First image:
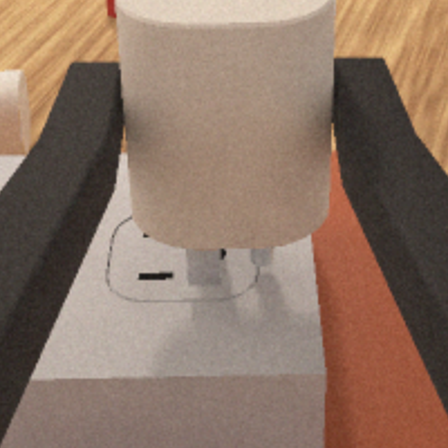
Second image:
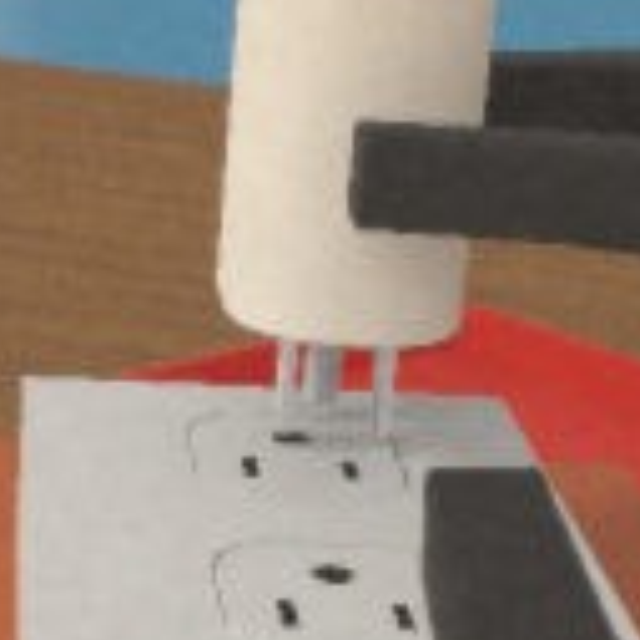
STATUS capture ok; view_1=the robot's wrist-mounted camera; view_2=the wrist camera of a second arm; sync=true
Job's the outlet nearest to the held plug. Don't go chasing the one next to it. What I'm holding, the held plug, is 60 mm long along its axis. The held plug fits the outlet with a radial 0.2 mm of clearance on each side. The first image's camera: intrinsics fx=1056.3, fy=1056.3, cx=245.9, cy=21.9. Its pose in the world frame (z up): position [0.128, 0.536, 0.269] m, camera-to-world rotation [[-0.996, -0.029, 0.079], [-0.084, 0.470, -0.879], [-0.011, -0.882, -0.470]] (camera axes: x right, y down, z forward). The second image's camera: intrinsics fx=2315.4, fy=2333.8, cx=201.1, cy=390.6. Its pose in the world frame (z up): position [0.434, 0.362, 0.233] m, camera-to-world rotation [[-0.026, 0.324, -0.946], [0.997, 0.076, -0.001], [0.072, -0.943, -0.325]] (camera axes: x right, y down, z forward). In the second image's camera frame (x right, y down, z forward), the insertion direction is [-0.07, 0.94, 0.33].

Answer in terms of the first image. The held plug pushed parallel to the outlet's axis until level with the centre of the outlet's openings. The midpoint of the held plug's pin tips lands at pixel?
(232, 269)
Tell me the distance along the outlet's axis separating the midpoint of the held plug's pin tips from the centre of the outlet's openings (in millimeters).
2 mm
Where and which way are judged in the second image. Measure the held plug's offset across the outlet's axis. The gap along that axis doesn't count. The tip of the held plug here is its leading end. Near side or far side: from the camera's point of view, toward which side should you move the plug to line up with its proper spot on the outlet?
Near side
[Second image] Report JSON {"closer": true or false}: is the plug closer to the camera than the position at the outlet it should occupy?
{"closer": false}
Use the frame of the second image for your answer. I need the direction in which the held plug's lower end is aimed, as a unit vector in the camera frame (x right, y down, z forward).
[-0.07, 0.94, 0.33]
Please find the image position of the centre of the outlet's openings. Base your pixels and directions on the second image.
(296, 454)
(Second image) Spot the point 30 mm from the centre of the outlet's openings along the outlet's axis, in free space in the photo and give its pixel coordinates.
(316, 226)
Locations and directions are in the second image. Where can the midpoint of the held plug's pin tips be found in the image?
(325, 415)
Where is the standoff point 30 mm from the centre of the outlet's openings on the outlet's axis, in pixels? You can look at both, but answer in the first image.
(177, 127)
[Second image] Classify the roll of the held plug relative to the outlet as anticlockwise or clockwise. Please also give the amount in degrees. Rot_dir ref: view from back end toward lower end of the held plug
0°
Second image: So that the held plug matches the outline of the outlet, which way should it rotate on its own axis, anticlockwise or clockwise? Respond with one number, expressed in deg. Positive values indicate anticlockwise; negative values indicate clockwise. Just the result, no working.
0
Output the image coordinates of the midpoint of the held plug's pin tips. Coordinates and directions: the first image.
(231, 261)
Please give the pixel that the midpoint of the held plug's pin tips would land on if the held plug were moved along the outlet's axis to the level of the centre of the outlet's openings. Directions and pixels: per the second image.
(323, 429)
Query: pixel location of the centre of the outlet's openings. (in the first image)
(183, 253)
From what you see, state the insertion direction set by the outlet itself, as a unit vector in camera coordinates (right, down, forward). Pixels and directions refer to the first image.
[0.01, 0.88, 0.47]
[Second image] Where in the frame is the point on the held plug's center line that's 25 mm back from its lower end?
(342, 230)
